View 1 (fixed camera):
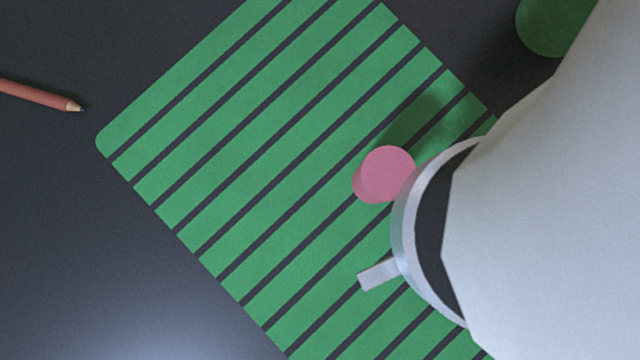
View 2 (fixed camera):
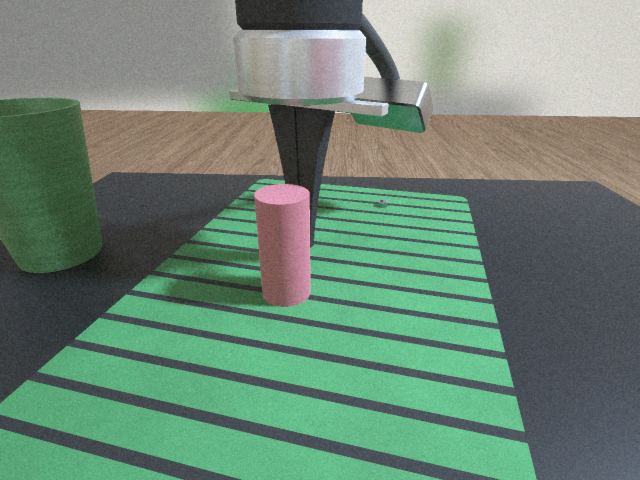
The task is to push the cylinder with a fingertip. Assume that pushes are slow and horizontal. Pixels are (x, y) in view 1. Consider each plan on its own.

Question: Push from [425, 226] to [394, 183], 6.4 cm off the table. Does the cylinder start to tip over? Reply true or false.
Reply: true

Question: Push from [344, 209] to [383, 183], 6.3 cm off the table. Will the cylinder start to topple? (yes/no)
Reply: yes
